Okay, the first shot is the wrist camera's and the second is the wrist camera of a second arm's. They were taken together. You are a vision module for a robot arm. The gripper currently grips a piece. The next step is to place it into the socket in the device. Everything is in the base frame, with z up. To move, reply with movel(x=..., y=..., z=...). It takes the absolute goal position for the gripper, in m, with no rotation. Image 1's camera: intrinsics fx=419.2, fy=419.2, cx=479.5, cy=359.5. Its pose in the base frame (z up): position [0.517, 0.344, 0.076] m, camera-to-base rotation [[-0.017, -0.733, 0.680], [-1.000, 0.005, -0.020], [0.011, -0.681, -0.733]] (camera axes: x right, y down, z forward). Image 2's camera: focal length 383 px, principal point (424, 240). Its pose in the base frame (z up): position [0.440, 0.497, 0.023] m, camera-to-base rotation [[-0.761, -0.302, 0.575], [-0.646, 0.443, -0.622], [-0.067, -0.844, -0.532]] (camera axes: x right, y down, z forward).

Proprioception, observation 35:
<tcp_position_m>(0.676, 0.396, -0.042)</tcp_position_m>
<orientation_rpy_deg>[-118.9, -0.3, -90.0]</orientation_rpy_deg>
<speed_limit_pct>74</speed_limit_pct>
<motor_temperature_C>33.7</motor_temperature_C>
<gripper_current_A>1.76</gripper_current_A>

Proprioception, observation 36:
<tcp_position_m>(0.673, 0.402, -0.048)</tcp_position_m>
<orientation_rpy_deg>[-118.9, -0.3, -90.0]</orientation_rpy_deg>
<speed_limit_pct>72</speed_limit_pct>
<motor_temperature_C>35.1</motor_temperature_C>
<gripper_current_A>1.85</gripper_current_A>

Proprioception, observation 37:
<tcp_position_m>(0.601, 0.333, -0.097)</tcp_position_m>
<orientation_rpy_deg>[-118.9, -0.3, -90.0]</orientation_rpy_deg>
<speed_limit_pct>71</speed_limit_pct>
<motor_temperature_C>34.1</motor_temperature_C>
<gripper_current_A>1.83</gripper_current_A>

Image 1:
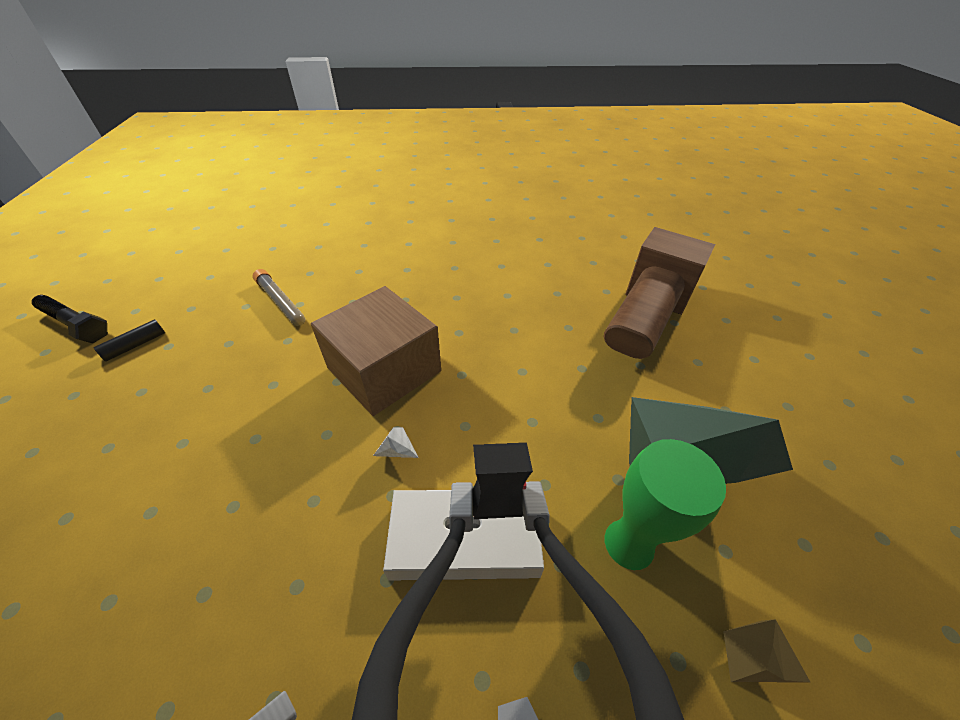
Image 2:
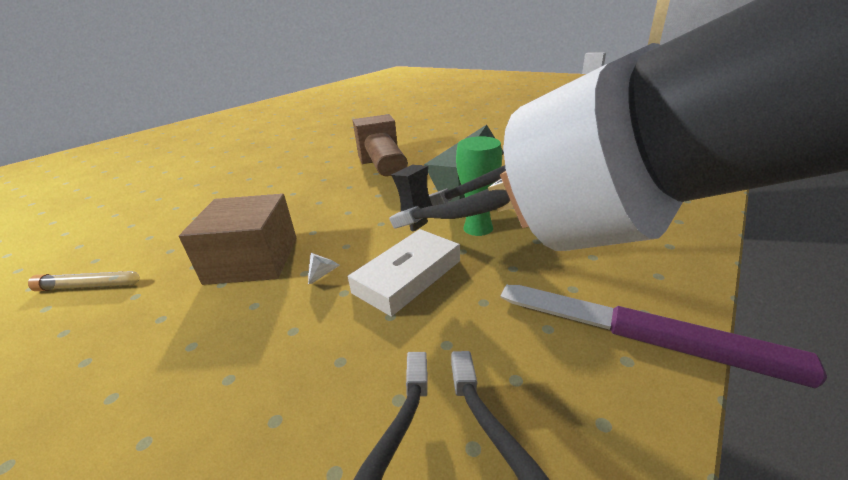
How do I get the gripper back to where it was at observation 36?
movel(x=0.673, y=0.402, z=-0.048)
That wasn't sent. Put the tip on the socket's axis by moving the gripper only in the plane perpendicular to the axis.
movel(x=0.604, y=0.348, z=-0.097)
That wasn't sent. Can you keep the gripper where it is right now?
movel(x=0.601, y=0.333, z=-0.097)
